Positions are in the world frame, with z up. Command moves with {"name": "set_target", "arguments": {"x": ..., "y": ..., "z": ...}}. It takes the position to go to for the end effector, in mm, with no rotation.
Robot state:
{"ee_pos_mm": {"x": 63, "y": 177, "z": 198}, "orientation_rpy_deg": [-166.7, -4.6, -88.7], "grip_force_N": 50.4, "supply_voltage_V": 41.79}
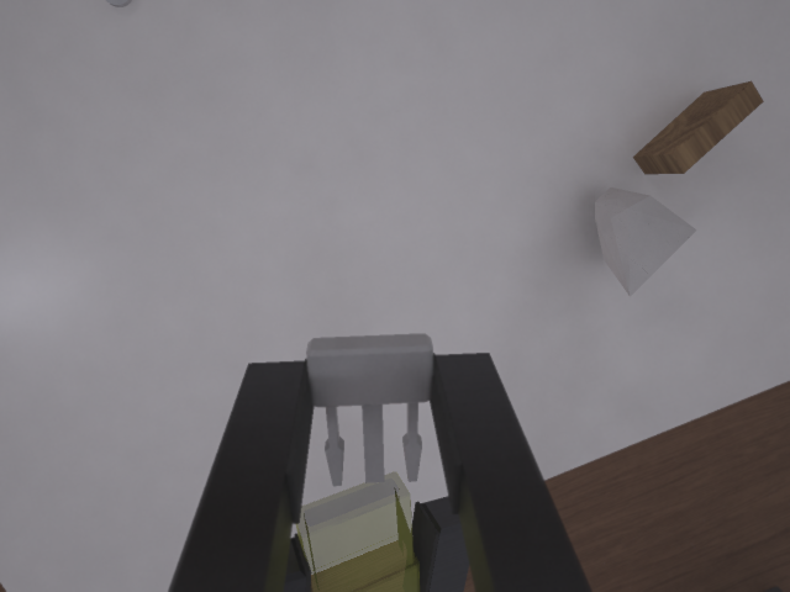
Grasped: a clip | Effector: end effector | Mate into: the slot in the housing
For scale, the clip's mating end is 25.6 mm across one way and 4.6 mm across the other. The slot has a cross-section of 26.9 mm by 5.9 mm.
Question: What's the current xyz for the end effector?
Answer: {"x": 63, "y": 177, "z": 198}
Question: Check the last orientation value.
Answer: [-166.7, -4.6, -88.7]
